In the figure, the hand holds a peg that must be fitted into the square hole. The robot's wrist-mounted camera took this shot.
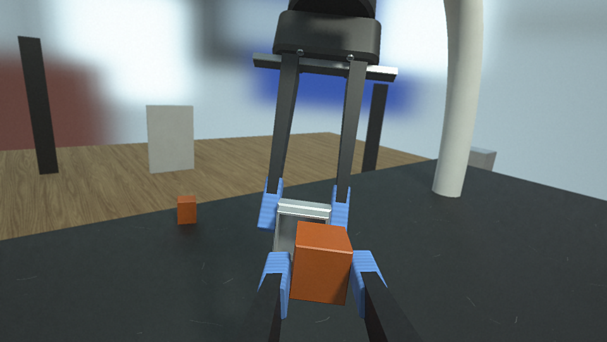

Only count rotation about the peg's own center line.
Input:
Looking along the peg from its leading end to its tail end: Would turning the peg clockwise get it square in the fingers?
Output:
yes
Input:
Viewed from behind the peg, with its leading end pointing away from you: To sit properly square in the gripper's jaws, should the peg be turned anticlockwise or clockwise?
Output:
anticlockwise
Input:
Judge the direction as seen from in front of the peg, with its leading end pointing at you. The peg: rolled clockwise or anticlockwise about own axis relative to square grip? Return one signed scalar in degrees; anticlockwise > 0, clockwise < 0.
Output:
8.9
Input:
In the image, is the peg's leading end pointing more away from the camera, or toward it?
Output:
away
